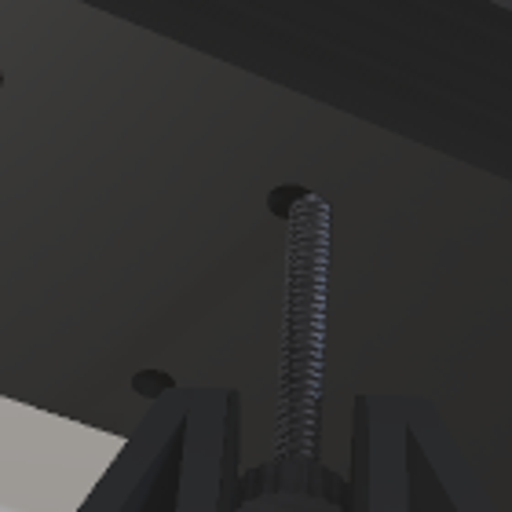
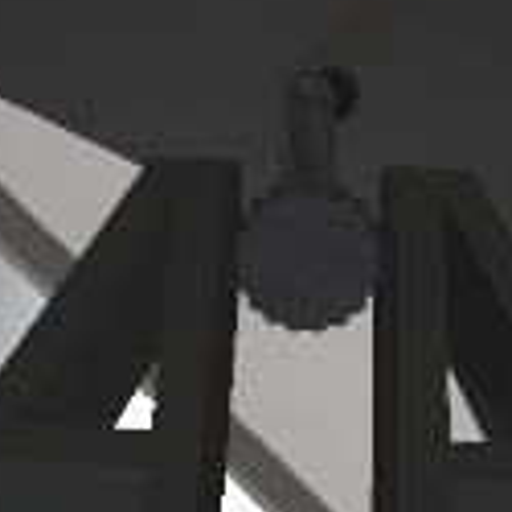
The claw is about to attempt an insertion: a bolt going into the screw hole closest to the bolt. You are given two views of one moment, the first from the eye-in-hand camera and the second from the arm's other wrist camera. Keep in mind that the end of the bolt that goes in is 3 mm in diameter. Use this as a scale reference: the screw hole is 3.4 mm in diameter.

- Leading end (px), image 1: (311, 207)
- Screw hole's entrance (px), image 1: (291, 202)
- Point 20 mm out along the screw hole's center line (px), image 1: (274, 441)
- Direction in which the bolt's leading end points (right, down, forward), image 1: [0.05, -0.78, 0.63]
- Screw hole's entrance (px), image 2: (330, 95)
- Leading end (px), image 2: (307, 93)
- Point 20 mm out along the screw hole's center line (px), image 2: (333, 243)
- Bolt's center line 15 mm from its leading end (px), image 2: (307, 188)
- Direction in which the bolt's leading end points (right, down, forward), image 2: [-0.01, -0.31, 0.95]
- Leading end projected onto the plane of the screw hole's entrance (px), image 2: (307, 91)
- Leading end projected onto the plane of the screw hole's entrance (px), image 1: (311, 205)

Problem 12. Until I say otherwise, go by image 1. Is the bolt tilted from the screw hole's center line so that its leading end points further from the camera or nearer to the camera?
Nearer

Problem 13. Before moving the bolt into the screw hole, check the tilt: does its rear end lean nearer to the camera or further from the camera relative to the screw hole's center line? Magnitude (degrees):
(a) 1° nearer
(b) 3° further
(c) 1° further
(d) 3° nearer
b

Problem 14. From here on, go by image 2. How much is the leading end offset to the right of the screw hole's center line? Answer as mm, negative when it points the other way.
-1

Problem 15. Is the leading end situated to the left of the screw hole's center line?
Yes
